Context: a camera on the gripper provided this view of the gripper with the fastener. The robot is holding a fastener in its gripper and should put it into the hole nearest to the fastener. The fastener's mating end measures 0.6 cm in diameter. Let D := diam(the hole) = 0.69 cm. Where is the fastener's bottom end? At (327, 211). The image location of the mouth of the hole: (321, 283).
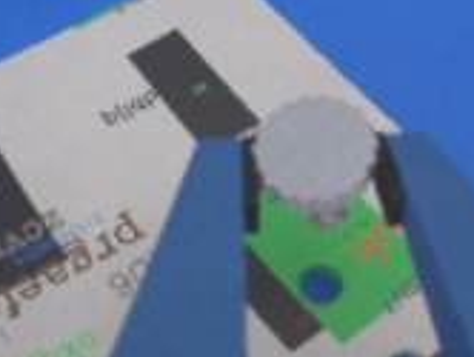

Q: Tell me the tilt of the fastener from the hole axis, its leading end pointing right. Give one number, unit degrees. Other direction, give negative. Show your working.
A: Leading end at (327, 211)
20 mm back along its center line: (315, 151)
If it were straight, that would be at (344, 147)
The difference has a component of 26.2 px left
At about 8.54 px/mm, that's 26.2 / 8.54 = 3.1 mm
Its rear end leans asin(3.1 / 20) = 9° that way, so its leading end points right
Answer: 9

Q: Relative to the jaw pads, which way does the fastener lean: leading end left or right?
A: right

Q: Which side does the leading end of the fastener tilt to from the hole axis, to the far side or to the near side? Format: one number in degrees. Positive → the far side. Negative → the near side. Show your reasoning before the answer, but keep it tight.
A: Leading end at (327, 211)
20 mm back along its center line: (315, 151)
If it were straight, that would be at (344, 147)
The difference has a component of 9.4 px to the near side
At about 7.34 px/mm, that's 9.4 / 7.34 = 1.3 mm
Its rear end leans asin(1.3 / 20) = 4° that way, so its leading end points to the far side
Answer: 4

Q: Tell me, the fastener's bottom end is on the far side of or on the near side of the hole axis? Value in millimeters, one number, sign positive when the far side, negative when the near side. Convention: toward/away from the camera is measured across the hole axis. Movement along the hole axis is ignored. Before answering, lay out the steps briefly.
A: Leading end at (327, 211), hole at (321, 283)
Gap along the axis ≈ 25.6 mm
Pushed straight in, it lands at (311, 269)
Its miss has a component of 12.0 px to the far side
Scale that way ≈ 5.52 px/mm
Offset = 12.0 / 5.52 = 2.2 mm
Answer: 2.2
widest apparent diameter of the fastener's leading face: 42 px
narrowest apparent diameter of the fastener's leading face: 37 px
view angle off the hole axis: 18°
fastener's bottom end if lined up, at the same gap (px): (339, 229)
